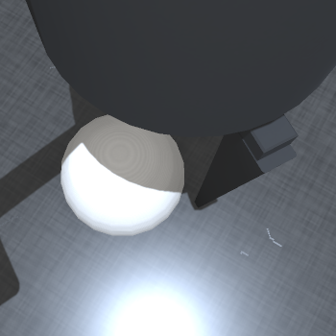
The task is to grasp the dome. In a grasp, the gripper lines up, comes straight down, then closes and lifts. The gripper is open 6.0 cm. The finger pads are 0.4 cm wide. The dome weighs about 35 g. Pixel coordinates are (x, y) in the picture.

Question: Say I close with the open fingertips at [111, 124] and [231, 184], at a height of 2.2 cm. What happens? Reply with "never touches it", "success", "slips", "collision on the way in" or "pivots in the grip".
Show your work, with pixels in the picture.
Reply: Way in: a finger hits the dome at [108, 123].
Answer: collision on the way in
